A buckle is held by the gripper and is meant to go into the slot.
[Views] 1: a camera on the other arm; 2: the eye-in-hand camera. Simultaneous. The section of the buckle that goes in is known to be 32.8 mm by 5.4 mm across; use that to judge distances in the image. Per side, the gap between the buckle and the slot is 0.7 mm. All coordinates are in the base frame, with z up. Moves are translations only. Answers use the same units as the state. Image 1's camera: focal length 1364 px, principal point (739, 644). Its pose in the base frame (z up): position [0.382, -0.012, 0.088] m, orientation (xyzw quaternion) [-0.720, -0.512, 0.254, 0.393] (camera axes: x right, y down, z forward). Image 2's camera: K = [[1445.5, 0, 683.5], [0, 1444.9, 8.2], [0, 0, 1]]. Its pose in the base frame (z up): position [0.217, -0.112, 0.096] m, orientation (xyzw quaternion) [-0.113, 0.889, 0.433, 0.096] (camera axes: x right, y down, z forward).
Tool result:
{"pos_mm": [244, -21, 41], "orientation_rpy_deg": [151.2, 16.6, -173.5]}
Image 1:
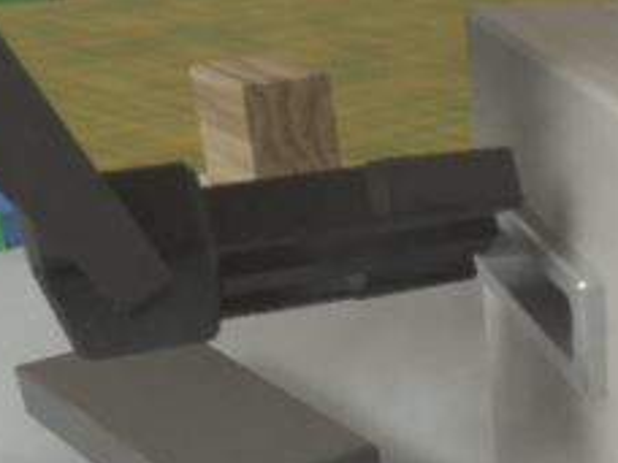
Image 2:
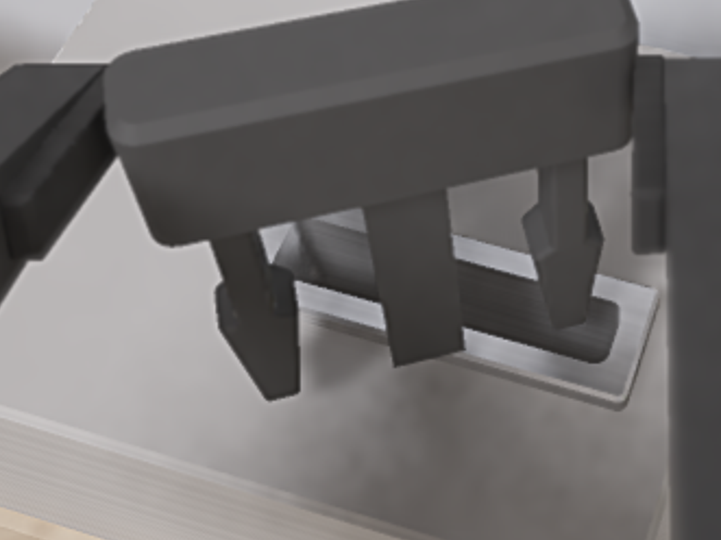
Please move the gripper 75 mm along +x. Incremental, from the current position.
[75, 0, 0]

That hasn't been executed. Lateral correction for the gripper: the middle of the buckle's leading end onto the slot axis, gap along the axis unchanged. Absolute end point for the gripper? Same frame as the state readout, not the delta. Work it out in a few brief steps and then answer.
Now at [244, -21, 41]
Move by [1, 0, -6]
x: 244 + 1 = 245
y: -21 + 0 = -21
z: 41 - 6 = 35
=> [245, -21, 35]
